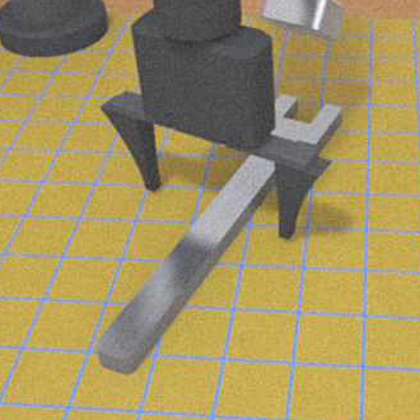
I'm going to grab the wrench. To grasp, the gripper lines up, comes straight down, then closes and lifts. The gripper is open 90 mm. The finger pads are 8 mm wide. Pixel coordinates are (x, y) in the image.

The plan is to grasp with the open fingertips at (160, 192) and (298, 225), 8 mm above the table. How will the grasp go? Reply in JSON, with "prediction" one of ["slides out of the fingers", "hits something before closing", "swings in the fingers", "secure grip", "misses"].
{"prediction": "secure grip"}
